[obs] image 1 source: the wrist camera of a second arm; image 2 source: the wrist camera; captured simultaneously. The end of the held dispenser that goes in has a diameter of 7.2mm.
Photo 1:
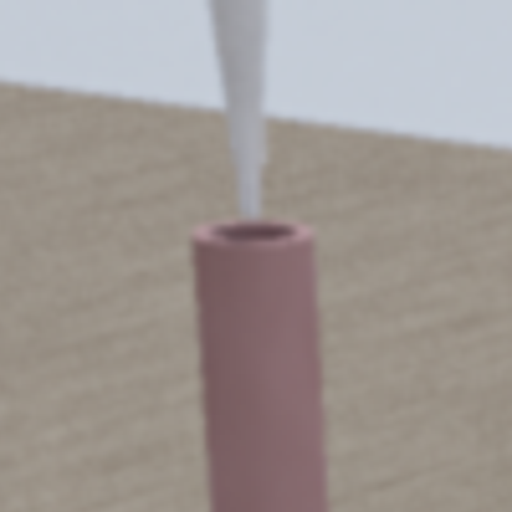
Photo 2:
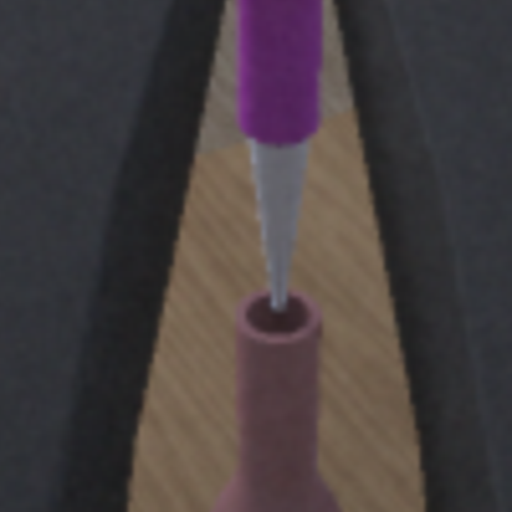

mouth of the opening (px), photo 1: (252, 231)
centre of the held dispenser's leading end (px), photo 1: (251, 217)
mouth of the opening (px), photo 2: (278, 314)
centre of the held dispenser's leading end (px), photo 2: (278, 307)
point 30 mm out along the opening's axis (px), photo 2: (279, 119)
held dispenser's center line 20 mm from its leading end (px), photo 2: (279, 181)
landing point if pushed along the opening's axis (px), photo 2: (278, 314)
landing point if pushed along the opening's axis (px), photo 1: (252, 232)
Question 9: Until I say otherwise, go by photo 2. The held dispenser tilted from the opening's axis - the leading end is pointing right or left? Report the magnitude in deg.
0 degrees
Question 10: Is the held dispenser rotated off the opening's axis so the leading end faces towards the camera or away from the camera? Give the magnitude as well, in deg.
0 degrees
